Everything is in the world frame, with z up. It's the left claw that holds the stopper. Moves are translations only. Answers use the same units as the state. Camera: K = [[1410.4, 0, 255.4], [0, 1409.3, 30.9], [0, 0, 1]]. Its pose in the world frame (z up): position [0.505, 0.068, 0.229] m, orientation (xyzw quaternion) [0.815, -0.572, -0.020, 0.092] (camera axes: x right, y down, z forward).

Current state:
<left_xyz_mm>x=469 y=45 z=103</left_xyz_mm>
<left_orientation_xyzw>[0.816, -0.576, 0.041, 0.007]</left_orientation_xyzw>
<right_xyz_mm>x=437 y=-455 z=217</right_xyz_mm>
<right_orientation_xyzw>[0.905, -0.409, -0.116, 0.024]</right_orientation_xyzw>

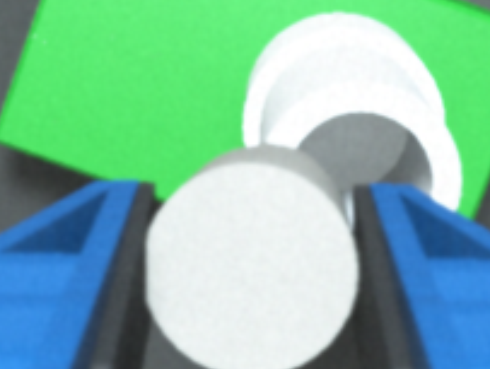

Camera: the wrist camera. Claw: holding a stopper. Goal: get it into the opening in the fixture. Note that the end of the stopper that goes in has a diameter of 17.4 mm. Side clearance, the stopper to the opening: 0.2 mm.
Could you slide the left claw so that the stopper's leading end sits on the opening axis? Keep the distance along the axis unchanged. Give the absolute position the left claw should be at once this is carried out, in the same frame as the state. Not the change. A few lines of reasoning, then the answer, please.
Now at x=469 y=45 z=103
Move by x=2 y=-11 z=1
x: 469 + 2 = 471
y: 45 - 11 = 34
z: 103 + 1 = 104
Answer: x=471 y=34 z=104
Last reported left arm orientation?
[0.816, -0.576, 0.041, 0.007]
